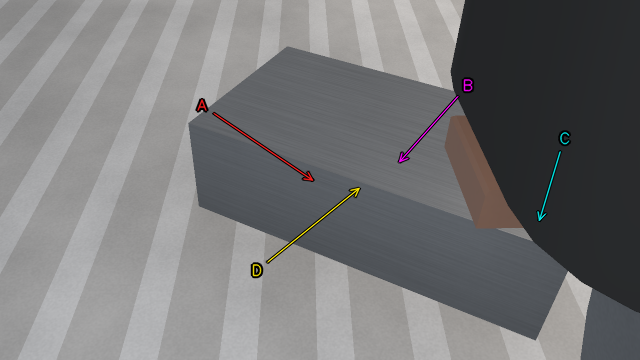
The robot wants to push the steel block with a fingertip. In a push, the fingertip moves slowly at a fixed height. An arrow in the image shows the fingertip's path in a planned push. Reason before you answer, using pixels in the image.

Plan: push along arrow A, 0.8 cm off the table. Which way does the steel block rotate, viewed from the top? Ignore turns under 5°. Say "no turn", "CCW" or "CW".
Center of mass: (391, 170)
Path: (213, 113) to (312, 180)
Looking along the push, its line passes 1.5 cm right of the center of mass.
Pushing on the right turns it counterclockwise.
Answer: CCW
